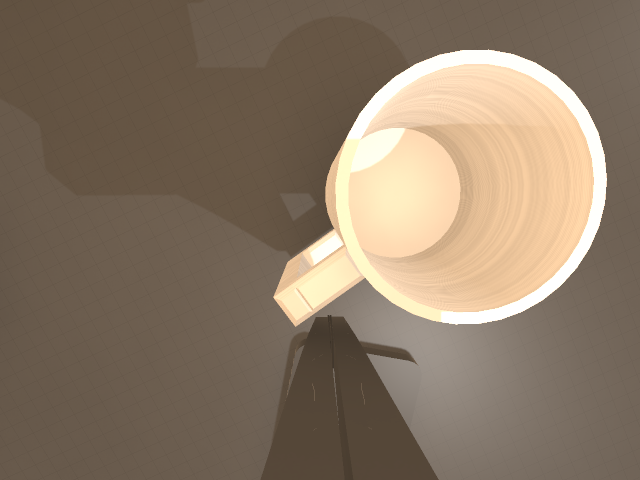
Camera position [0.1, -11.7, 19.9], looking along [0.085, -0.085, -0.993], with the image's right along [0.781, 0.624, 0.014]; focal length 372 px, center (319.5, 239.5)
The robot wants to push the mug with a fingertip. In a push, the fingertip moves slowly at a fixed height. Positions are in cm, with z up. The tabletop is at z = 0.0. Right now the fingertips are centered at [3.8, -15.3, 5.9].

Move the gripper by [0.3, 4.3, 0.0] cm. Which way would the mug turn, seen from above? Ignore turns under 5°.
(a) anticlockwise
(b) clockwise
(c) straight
a
